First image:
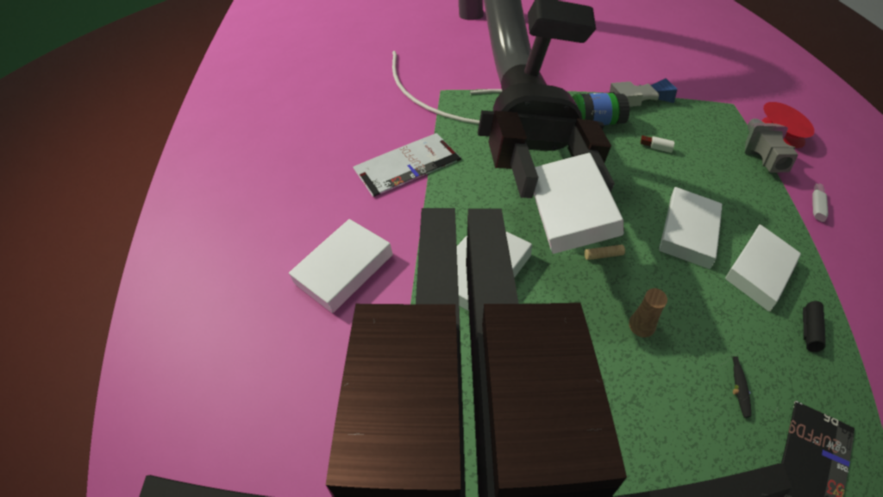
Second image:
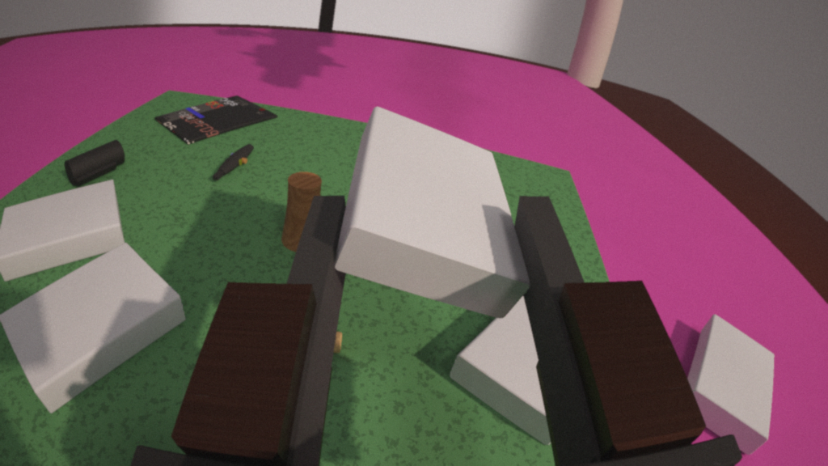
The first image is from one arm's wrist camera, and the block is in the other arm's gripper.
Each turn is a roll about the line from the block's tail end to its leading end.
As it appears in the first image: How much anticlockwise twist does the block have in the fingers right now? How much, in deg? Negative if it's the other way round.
23
